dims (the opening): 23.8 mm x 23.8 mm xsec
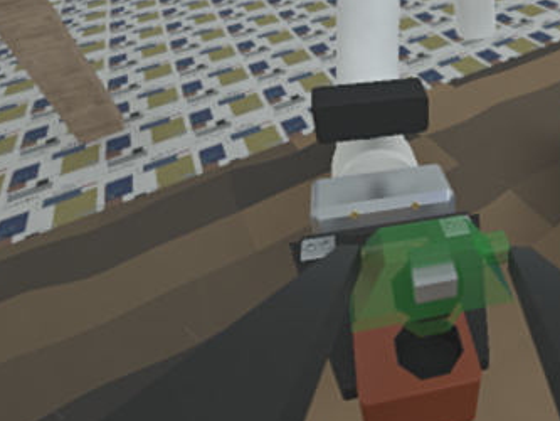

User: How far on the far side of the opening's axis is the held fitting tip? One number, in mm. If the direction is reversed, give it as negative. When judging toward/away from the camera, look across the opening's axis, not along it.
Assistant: -1
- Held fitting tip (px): (427, 306)
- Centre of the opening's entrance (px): (428, 344)
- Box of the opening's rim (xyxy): [395, 315, 461, 377]
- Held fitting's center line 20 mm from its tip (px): (426, 268)
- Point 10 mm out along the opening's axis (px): (428, 329)
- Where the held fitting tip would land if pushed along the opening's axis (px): (427, 346)
